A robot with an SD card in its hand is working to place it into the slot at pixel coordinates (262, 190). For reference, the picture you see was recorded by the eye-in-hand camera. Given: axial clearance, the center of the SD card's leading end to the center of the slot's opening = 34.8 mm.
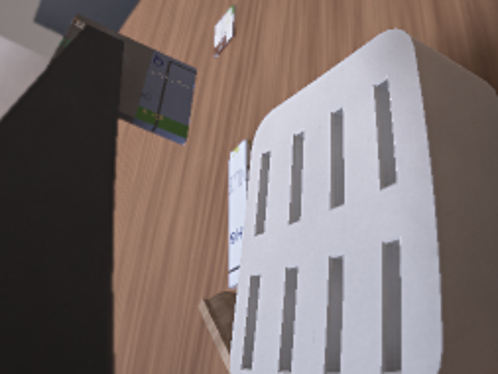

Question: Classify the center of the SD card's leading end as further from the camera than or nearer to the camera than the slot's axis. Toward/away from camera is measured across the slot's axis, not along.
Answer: nearer
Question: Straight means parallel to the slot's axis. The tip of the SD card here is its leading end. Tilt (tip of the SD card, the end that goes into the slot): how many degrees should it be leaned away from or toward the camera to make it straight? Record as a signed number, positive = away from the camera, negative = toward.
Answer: 6°
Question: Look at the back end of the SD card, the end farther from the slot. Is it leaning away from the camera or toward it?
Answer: Away
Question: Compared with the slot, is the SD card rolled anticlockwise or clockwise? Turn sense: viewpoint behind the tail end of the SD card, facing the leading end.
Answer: anticlockwise
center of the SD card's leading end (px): [190, 104]
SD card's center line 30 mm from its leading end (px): [67, 48]
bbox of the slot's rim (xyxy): [255, 149, 269, 234]
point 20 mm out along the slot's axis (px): [200, 170]
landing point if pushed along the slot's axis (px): [312, 150]
